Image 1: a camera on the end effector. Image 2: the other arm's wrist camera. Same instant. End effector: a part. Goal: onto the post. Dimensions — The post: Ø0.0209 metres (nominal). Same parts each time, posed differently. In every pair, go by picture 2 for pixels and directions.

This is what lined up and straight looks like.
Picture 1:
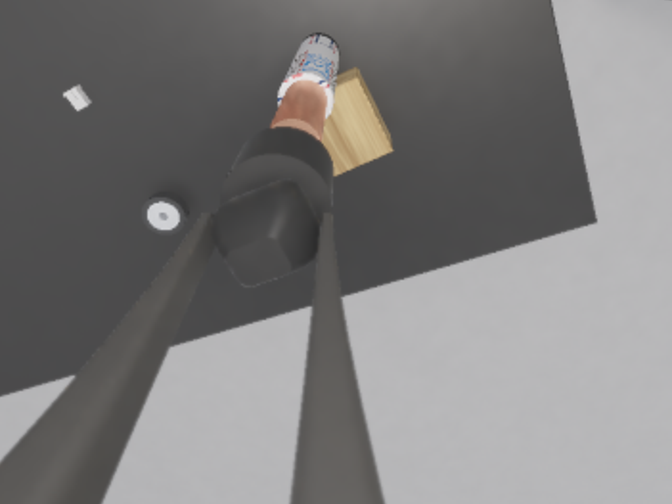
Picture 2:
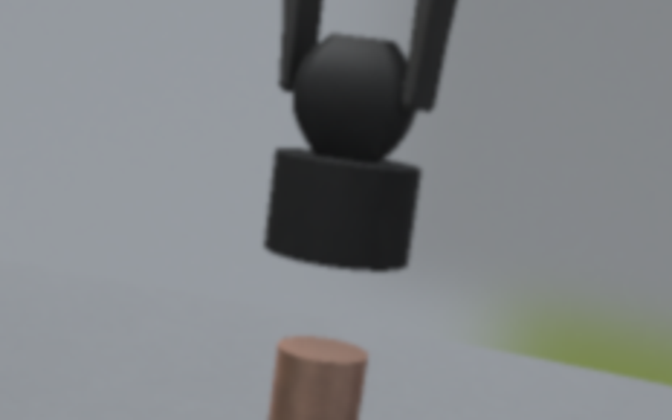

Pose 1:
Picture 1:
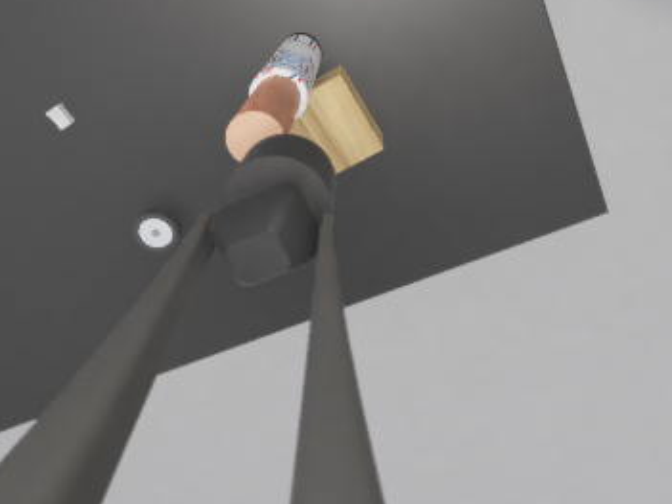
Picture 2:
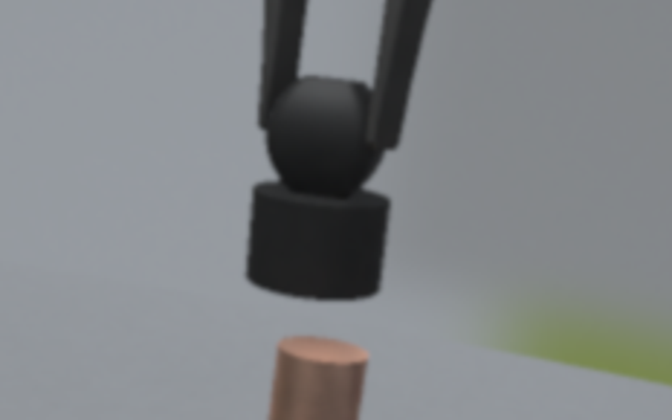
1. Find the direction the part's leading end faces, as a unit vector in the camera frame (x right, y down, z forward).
[-0.08, 0.92, 0.38]
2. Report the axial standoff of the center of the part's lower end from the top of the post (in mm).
12 mm

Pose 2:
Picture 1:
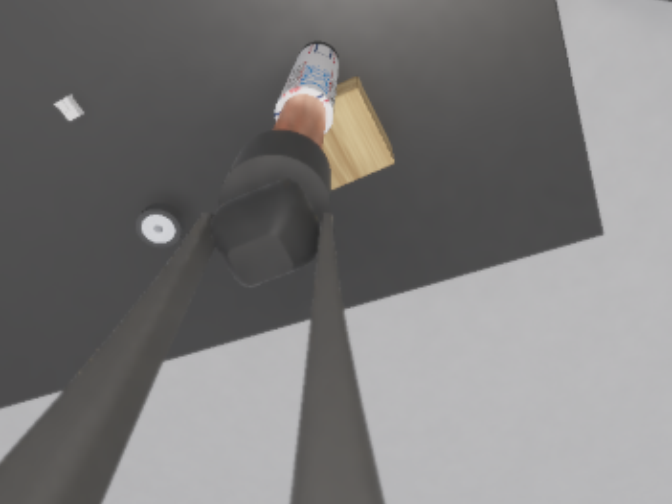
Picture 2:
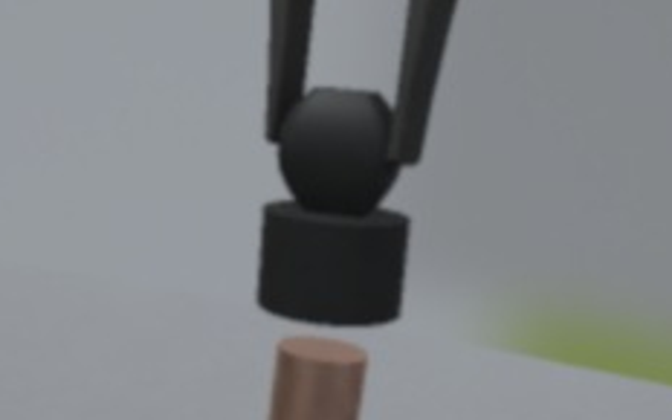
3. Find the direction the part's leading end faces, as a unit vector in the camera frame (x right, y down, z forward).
[-0.07, 0.93, 0.35]
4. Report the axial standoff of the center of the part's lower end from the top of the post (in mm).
10 mm

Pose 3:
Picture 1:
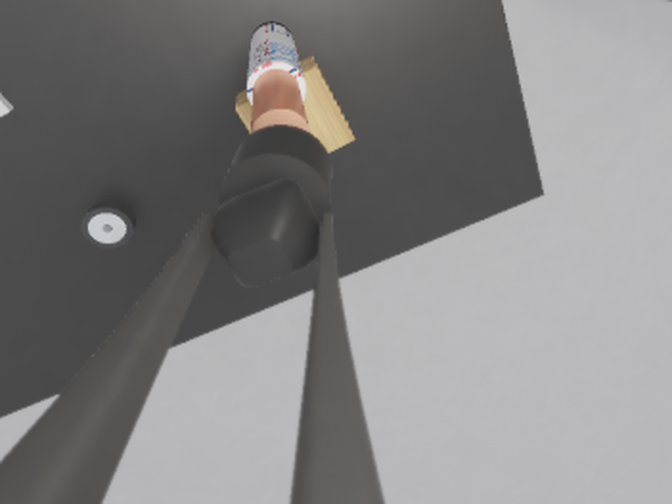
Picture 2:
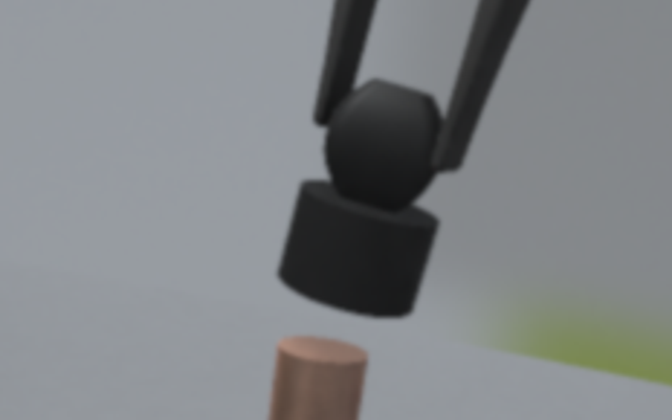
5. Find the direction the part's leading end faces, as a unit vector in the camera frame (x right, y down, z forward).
[-0.23, 0.88, 0.40]
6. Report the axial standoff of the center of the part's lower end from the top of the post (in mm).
13 mm
